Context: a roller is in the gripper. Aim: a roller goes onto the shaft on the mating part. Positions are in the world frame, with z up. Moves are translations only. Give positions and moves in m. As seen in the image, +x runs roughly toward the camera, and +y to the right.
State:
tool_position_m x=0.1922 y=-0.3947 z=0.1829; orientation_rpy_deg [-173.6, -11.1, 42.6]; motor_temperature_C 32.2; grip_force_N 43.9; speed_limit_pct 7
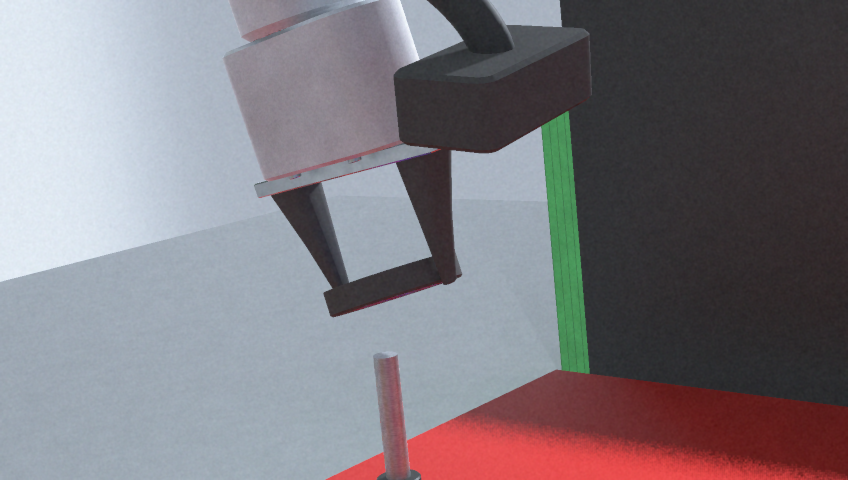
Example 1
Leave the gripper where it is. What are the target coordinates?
x=0.1922 y=-0.3947 z=0.1829

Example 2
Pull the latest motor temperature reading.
32.2 C
